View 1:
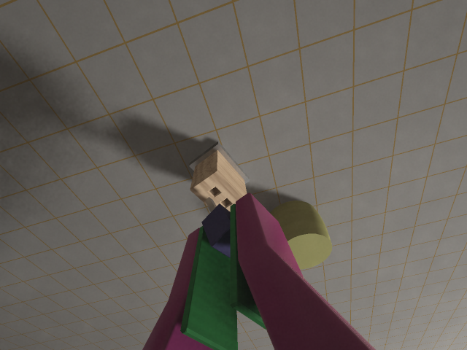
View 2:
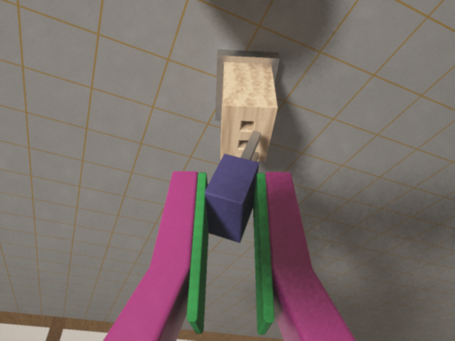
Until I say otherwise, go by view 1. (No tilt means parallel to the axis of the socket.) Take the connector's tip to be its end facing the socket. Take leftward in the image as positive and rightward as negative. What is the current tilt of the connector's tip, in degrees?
17°
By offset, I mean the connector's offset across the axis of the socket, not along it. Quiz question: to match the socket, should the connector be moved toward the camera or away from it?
Toward it
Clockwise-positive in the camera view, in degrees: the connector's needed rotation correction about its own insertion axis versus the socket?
3°
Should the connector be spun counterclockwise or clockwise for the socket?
Clockwise
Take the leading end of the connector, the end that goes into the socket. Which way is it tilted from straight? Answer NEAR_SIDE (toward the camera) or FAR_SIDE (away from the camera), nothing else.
FAR_SIDE
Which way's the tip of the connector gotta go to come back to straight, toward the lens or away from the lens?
Toward
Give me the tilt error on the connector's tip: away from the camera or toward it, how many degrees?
Away from the camera, 10°
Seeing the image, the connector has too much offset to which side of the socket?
The left
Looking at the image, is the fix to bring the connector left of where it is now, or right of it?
The fix is to bring it right.
